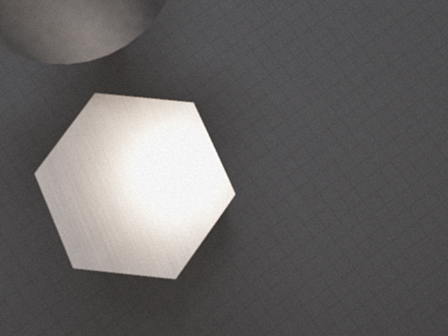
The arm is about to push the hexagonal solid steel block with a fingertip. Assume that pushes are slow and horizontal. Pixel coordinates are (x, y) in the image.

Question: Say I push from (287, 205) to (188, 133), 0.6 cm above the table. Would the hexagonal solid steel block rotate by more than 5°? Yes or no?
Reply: Yes

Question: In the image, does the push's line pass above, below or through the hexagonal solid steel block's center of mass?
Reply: Above it

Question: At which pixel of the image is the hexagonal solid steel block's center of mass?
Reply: (140, 182)

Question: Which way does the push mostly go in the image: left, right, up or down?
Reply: left
